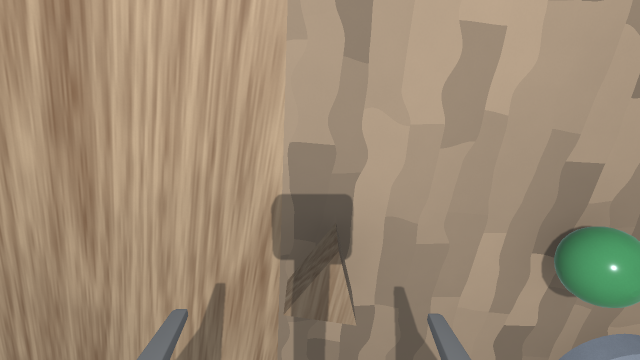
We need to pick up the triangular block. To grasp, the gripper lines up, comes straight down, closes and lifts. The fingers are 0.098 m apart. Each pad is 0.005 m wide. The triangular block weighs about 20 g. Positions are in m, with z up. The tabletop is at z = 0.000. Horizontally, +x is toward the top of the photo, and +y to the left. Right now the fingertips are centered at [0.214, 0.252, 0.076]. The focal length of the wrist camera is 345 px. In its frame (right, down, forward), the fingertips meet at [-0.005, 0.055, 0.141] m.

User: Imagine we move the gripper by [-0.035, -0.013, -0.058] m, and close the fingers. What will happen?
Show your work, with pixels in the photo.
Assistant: Open fingertips: [251, 284] and [413, 287]
Their height above the table: 0.018 m
Way in: clear.
The fingers overlap it by 0.012 m from their tips.
Width at the pads: 0.031 m
Once gripped, the pads press on it about 25° from head-on.
Weight: about 20 g
Center of mass: [325, 281], 0.002 m horizontally from the middle of where it's gripped
The pads can hold that.
Answer: It's held firmly, and lifts cleanly.

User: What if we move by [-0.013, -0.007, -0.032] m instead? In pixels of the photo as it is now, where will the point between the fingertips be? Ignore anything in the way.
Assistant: [323, 286]

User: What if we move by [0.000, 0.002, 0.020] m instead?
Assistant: [300, 356]

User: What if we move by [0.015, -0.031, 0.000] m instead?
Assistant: [388, 284]

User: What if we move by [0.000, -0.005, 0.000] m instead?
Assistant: [319, 314]
